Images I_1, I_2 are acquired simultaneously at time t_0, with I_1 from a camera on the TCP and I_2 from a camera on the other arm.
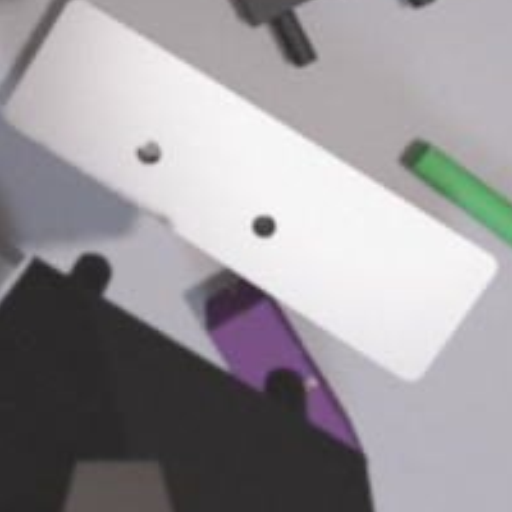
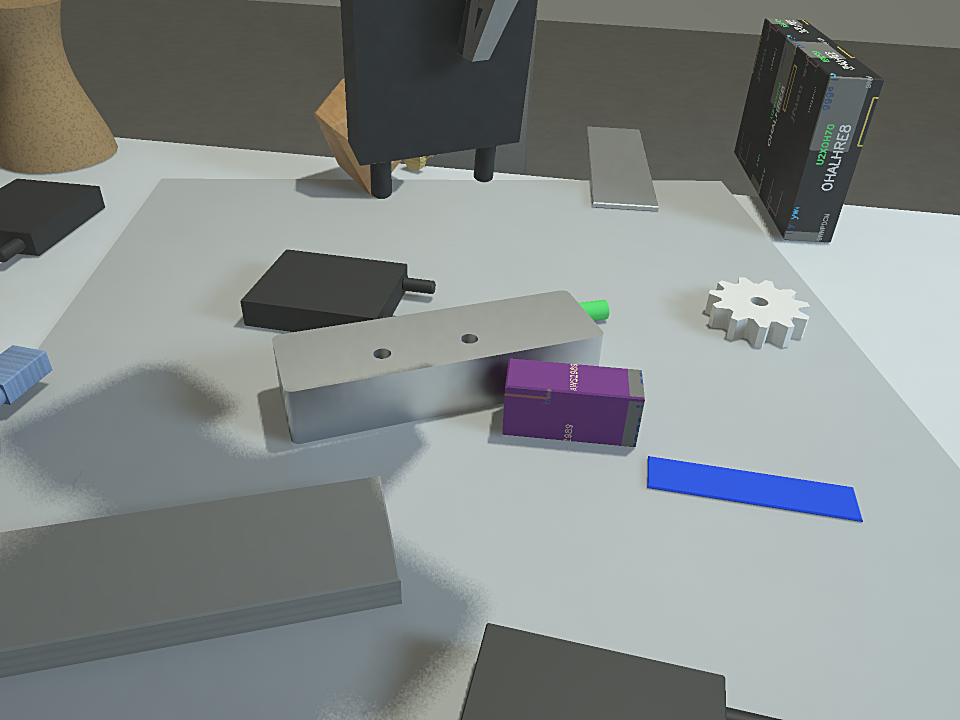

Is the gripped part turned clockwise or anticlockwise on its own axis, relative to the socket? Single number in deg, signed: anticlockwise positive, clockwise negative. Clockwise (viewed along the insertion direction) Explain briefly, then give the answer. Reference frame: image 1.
Across its leading end, its midline runs from (77, 258) to (302, 393)
Matched to the socket, that would run from (80, 253) to (298, 398)
So it's rolled about 3° anticlockwise
Answer: 3

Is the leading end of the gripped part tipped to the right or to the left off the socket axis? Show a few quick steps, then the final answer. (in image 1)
Leading end at (188, 325)
20 mm back along its center line: (168, 408)
If it were straight, that would be at (187, 387)
The difference has a component of 19.5 px to the left
At about 7.84 px/mm, that's 19.5 / 7.84 = 2.5 mm
Its rear end leans asin(2.5 / 20) = 7° that way, so its leading end points to the right
Answer: Right

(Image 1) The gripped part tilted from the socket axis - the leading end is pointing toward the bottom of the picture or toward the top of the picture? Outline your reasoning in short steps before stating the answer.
Leading end at (188, 325)
20 mm back along its center line: (168, 408)
If it were straight, that would be at (187, 387)
The difference has a component of 24.6 px toward the bottom of the picture
At about 7.61 px/mm, that's 24.6 / 7.61 = 3.2 mm
Its rear end leans asin(3.2 / 20) = 9° that way, so its leading end points toward the top of the picture
Answer: Up

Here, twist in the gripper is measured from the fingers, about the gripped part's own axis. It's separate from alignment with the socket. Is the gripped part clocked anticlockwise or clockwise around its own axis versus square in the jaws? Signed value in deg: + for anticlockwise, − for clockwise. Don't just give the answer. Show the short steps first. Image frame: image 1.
Across its leading end, its midline runs from (77, 258) to (302, 393)
Square in the fingers, that would run from (64, 309) to (321, 341)
So it's rolled about 28° clockwise
Answer: -28

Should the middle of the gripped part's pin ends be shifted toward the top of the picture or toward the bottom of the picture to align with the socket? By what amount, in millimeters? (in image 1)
7.8 mm up

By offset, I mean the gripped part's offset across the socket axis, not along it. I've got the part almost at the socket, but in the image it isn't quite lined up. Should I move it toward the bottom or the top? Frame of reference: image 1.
top
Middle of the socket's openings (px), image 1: (206, 189)
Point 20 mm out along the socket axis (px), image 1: (208, 207)
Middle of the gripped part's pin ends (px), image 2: (433, 185)
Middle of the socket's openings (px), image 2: (426, 346)
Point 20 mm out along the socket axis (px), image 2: (425, 300)
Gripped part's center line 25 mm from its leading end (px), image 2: (436, 113)
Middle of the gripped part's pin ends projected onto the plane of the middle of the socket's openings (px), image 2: (434, 359)
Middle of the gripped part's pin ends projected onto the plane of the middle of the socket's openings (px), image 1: (188, 219)

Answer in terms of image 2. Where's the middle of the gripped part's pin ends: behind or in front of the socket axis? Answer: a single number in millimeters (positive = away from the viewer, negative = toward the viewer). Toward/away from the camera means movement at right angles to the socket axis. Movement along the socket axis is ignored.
-8.5

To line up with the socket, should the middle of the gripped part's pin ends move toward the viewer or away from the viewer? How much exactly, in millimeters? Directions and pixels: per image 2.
8.5 mm away

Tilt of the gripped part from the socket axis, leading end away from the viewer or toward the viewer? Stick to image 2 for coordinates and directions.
Away

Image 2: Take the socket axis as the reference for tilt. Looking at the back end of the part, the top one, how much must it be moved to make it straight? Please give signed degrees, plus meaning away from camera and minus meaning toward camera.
+12°

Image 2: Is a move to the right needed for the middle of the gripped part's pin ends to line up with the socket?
No

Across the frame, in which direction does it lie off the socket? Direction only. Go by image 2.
right
